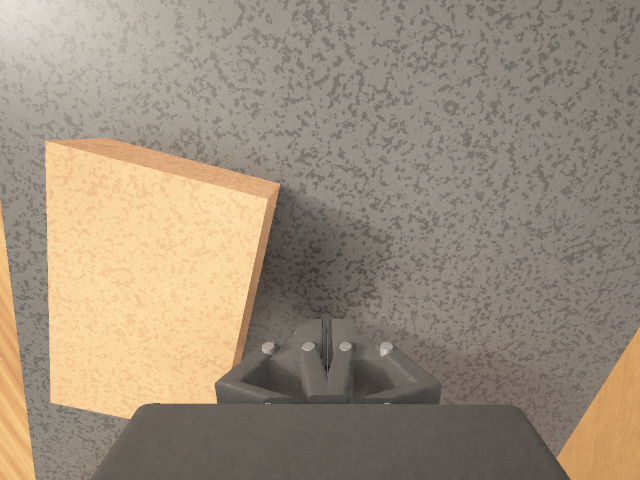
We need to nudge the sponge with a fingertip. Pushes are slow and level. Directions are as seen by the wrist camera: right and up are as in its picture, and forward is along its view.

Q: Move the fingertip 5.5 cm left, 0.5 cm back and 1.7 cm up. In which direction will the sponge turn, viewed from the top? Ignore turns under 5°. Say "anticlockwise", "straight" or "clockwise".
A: straight

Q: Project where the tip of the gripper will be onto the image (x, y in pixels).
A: (200, 302)

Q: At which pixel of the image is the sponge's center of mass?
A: (164, 293)

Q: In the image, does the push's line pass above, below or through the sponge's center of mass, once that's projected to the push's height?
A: Through it
